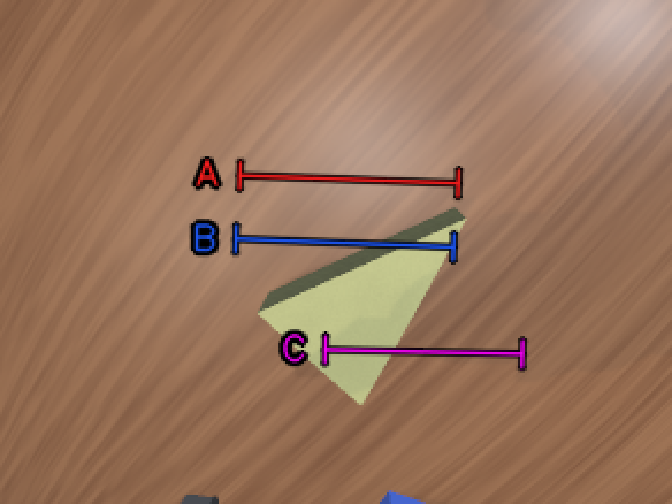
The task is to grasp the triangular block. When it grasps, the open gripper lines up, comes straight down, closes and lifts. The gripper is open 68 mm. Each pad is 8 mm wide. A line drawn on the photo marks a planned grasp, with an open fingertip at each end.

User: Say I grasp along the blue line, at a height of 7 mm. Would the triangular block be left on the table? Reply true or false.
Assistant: false
